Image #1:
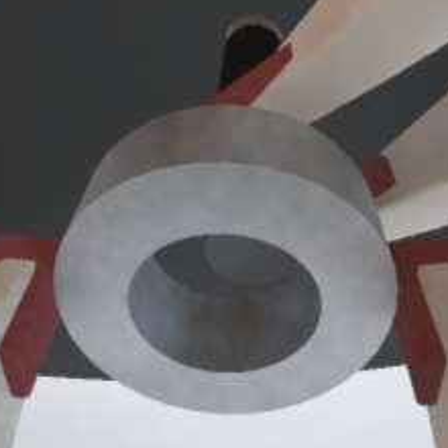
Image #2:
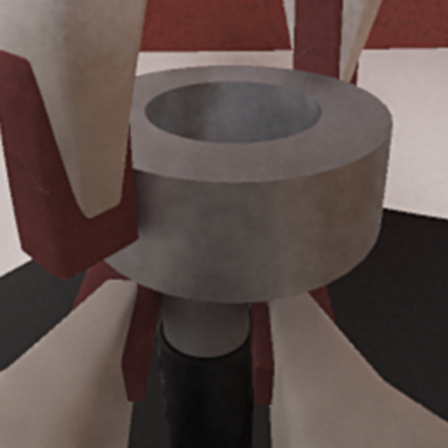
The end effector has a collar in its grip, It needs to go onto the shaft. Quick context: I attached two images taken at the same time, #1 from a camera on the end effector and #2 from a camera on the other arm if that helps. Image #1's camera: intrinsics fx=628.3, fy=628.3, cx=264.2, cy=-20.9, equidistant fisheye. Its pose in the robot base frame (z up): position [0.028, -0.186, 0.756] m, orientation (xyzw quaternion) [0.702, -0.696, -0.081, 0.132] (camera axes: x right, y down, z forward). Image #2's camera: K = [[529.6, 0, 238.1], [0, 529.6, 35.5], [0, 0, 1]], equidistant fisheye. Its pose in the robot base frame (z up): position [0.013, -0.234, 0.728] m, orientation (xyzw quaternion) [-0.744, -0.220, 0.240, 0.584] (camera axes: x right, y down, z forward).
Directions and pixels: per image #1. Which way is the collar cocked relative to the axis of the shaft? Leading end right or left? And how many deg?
0°

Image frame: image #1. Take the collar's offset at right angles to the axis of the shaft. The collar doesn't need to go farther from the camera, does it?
Yes, it does.
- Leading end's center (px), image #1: (228, 237)
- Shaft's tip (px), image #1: (252, 249)
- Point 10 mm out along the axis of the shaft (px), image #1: (252, 296)
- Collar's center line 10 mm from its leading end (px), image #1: (225, 284)
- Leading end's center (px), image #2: (232, 209)
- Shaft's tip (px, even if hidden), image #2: (203, 217)
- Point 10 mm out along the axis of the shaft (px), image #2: (201, 150)
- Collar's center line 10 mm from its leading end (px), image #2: (233, 142)
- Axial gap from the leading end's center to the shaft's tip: 1 mm
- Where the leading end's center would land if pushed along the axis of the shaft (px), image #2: (232, 214)
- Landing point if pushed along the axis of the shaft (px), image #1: (228, 234)
